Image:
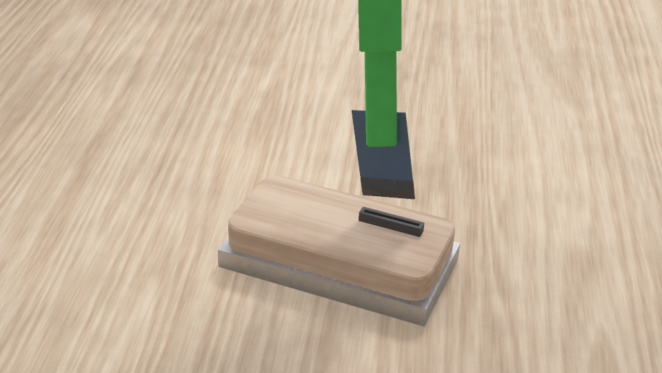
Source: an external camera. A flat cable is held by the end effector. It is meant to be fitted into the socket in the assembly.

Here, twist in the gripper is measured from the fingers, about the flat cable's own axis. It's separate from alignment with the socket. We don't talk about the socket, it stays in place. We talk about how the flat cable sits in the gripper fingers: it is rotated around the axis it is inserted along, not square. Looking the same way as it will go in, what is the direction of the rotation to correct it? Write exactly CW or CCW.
CCW
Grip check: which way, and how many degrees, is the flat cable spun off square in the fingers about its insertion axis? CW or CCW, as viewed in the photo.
CW 22°
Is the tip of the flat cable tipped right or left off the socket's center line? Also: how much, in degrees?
right, 11°
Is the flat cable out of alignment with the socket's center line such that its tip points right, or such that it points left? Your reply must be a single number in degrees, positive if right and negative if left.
11
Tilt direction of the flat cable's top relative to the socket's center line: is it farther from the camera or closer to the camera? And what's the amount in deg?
farther, 5°
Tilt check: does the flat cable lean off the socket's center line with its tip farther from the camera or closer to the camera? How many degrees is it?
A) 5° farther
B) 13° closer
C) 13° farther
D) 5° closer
D
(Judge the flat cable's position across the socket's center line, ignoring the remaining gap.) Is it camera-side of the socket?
No.
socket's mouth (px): [391, 217]
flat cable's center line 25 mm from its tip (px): [383, 151]
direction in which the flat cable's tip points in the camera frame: [0.13, 0.88, 0.45]
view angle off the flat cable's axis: 62°
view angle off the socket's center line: 55°
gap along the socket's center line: 9.9 mm
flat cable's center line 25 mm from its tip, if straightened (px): [392, 153]
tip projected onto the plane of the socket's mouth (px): [387, 213]
